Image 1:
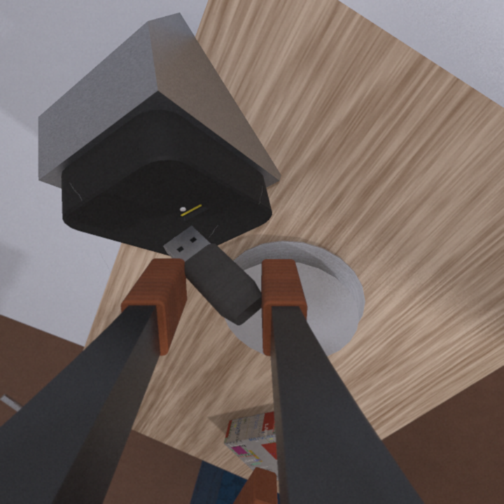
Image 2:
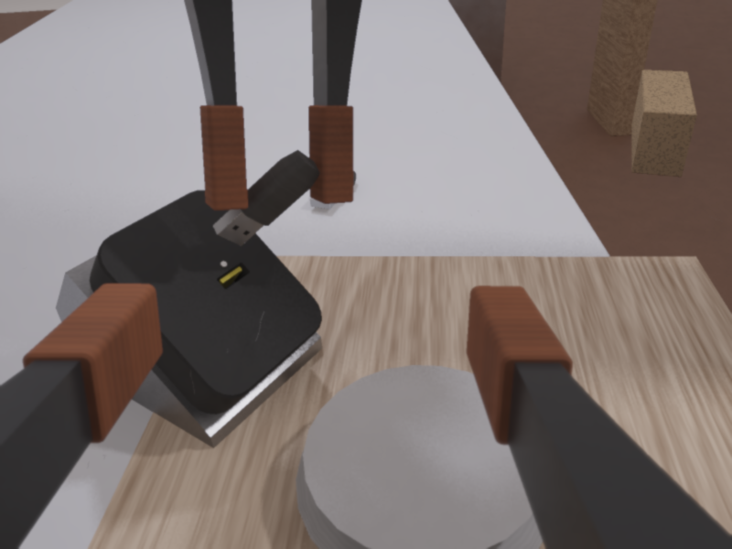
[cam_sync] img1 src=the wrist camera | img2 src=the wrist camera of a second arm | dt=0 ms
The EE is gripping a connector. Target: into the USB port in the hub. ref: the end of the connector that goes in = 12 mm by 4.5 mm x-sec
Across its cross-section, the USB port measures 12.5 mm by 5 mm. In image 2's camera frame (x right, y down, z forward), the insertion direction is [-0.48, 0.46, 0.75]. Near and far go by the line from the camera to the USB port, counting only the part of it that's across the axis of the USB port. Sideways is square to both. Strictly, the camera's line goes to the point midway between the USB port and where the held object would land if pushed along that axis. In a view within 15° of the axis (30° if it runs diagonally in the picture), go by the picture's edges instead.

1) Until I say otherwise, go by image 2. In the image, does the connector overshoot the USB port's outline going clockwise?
Yes.
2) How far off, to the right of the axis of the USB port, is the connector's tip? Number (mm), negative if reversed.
-9
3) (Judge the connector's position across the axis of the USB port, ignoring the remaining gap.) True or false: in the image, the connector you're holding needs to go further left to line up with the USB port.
False
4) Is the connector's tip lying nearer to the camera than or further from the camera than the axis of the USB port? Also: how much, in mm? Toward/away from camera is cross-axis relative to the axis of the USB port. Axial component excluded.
Further, 3 mm
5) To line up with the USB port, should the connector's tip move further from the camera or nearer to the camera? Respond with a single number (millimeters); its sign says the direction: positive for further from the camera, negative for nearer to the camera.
-3
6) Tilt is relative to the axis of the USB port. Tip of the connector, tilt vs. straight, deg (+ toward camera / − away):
31°
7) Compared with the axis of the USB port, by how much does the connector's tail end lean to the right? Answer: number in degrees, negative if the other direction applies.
13
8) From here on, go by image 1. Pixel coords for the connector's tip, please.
[179, 238]
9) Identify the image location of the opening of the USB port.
[192, 213]
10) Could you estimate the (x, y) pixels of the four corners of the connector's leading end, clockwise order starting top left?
[162, 245], [191, 224], [194, 232], [166, 253]
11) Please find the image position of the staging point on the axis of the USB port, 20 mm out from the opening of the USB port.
[200, 262]
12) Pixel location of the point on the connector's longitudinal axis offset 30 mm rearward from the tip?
[233, 294]
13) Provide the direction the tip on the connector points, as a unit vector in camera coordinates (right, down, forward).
[-0.65, -0.58, 0.50]
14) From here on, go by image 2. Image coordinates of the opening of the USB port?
[233, 275]
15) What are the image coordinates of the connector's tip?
[227, 236]
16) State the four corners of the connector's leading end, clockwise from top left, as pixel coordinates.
[212, 225], [237, 237], [241, 246], [216, 235]
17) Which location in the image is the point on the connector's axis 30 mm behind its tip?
[291, 177]
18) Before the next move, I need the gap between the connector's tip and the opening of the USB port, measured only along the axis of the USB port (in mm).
13 mm
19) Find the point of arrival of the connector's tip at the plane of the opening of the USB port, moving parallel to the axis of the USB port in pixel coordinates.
[215, 255]
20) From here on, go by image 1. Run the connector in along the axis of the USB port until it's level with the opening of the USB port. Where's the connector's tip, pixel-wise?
[174, 205]
